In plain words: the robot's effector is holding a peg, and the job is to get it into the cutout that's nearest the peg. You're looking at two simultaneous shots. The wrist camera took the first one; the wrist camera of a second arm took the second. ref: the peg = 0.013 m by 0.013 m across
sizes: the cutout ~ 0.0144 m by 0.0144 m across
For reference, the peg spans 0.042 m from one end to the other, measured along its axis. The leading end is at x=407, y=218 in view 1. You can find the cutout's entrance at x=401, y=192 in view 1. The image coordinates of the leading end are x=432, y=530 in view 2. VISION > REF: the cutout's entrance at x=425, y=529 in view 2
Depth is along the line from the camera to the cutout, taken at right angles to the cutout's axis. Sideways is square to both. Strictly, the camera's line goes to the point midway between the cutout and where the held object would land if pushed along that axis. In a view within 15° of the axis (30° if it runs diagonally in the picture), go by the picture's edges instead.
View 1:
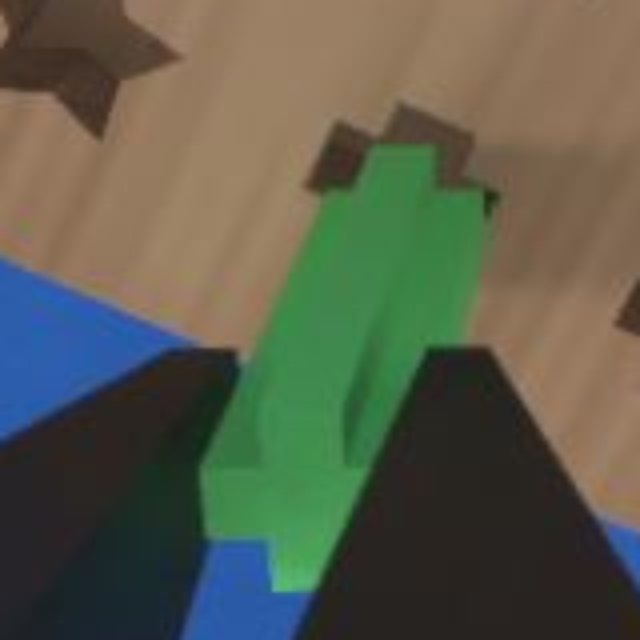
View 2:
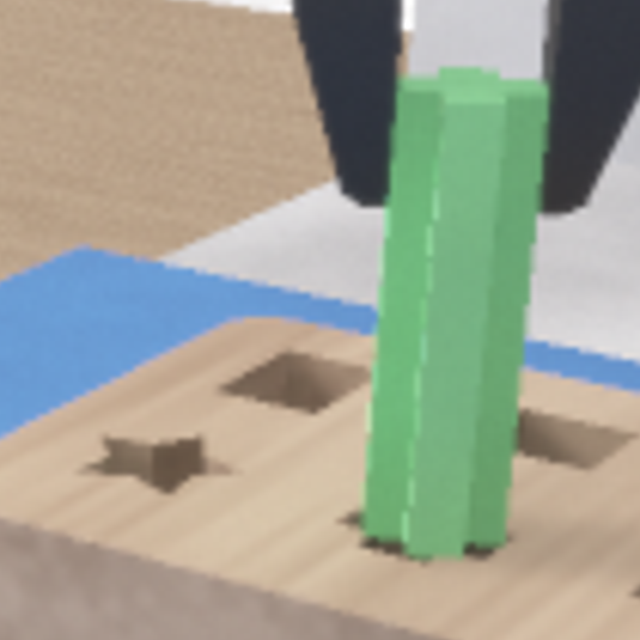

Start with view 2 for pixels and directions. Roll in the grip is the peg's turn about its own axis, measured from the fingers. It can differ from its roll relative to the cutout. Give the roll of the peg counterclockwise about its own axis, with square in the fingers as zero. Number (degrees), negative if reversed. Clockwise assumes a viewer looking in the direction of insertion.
0

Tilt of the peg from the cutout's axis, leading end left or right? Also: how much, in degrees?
0°

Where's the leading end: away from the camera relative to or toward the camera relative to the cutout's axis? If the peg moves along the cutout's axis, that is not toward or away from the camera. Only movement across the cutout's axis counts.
toward

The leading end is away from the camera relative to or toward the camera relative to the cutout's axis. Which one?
toward

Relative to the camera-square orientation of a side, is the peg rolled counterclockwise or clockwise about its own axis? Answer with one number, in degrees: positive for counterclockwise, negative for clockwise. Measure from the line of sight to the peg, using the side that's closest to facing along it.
4

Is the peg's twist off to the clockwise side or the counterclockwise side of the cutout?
counterclockwise

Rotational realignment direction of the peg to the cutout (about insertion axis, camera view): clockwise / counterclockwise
clockwise
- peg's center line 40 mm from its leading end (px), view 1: x=313, y=482
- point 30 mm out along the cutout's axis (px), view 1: x=335, y=370
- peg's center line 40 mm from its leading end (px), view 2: x=469, y=112
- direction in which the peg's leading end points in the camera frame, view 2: [0.00, 0.93, 0.38]
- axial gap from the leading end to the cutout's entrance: 0.1 cm
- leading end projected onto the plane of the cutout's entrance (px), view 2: x=431, y=537
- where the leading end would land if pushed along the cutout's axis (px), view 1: x=408, y=214

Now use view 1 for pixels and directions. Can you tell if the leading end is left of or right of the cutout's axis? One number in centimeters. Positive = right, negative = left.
0.1
